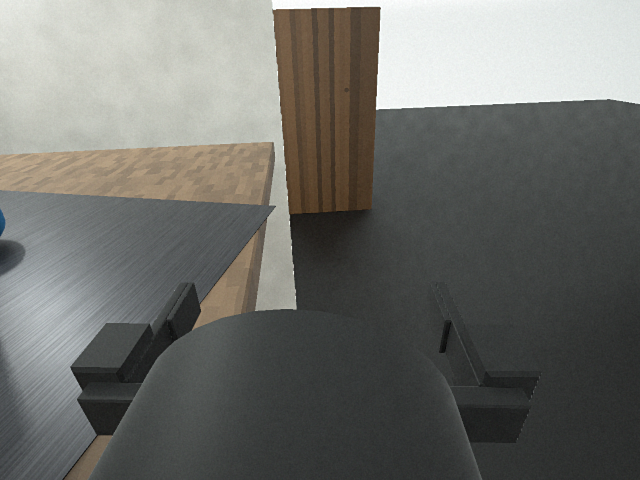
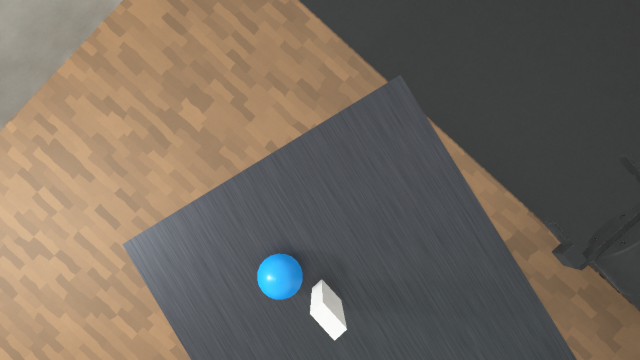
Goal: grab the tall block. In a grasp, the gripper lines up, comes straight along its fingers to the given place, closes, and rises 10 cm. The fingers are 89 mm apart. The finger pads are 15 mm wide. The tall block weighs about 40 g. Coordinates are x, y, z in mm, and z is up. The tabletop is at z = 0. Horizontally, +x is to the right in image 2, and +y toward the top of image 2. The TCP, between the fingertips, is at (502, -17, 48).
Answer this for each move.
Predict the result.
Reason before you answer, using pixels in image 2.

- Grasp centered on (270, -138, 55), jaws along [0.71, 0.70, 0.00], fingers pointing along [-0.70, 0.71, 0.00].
Open fingertips: (307, 353) and (375, 285)
Their height above the table: 55 mm
Way in: clear.
Between the pads: nothing. They close 3 mm short of it.
Answer: The fingers miss it, and close on air.
